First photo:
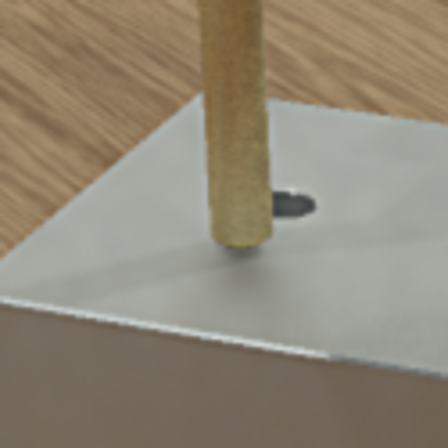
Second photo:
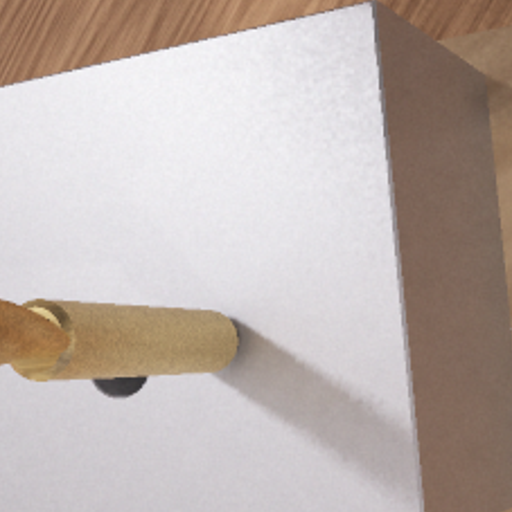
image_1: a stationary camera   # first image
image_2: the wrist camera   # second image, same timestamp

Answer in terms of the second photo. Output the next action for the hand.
Swing the held cutter's back end 5° farther from the camera, pivoting on its leading end. Shift the held cutter 3 mm down in the image and 16 mm farther from the camera. Then push it straight in.
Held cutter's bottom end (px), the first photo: [242, 237]
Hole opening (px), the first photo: [279, 204]
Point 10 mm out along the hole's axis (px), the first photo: [279, 136]
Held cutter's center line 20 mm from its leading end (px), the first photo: [235, 101]
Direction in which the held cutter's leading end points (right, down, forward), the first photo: [0.04, 0.93, 0.35]
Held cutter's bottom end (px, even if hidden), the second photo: [211, 341]
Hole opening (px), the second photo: [118, 360]
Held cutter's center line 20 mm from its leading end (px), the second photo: [139, 340]
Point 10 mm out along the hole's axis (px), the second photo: [75, 360]
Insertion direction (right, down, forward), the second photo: [0.39, 0.03, 0.92]
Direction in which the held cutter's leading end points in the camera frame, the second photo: [0.30, 0.03, 0.95]
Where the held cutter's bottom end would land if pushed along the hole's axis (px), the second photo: [216, 341]
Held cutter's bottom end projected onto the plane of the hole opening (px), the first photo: [242, 247]
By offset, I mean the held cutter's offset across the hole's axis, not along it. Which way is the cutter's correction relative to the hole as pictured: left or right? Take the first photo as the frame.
Right
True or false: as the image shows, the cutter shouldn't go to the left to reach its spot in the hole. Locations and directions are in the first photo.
True
